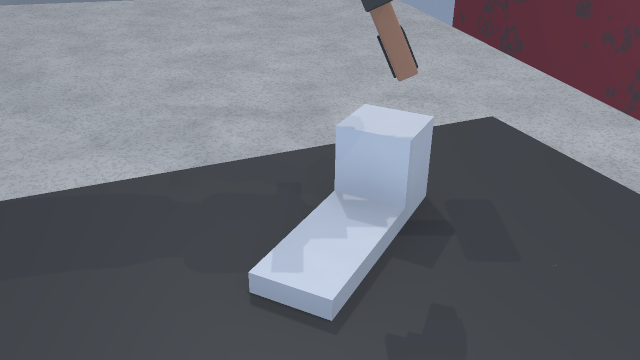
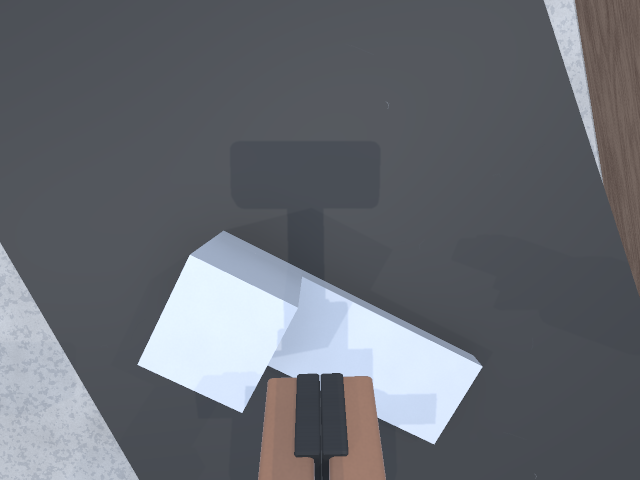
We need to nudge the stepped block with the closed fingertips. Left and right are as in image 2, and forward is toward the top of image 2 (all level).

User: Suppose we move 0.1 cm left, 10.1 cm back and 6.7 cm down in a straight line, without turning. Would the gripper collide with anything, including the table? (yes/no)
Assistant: no
